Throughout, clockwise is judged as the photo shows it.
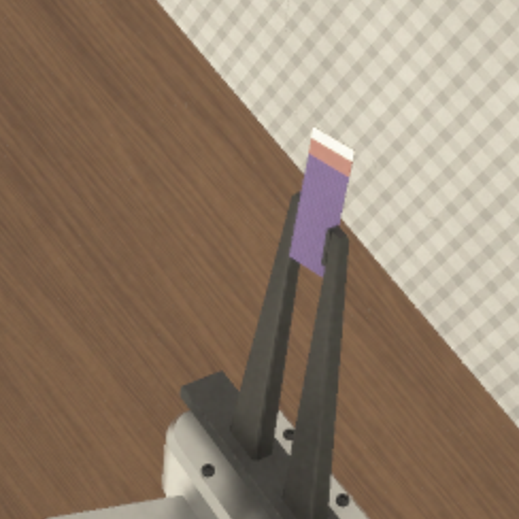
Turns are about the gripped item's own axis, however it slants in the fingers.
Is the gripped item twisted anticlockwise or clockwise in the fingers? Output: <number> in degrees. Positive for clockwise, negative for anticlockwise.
-18.6

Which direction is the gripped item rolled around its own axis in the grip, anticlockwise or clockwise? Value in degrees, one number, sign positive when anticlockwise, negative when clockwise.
18.6
